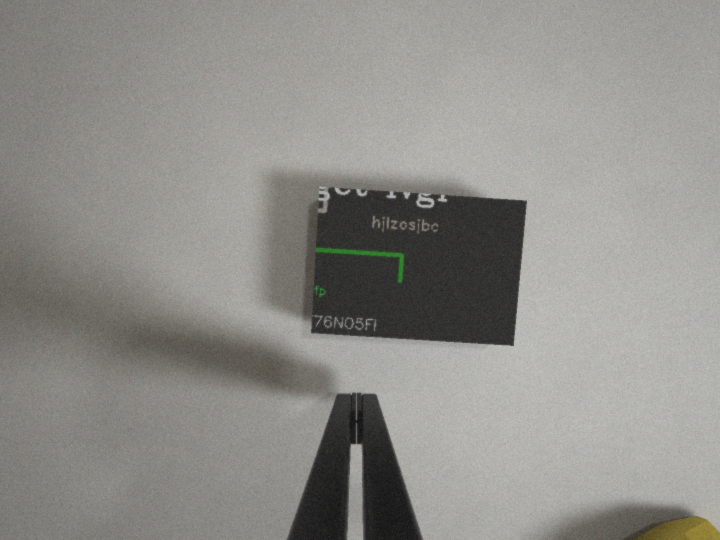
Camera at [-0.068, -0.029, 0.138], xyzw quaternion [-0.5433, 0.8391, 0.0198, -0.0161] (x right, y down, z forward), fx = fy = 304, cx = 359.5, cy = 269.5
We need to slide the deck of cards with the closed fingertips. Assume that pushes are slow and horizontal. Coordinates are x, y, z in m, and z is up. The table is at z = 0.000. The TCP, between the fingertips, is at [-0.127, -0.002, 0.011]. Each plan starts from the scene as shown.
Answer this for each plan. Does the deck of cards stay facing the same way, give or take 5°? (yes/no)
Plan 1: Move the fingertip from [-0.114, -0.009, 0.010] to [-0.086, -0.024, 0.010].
no
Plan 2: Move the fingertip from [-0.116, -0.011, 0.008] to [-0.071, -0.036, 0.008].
no
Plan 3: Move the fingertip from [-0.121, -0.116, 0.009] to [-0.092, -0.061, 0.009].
yes
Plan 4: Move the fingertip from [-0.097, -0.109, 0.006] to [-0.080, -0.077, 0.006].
no
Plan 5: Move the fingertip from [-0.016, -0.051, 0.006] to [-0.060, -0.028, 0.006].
no
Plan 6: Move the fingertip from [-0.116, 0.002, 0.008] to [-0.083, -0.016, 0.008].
no
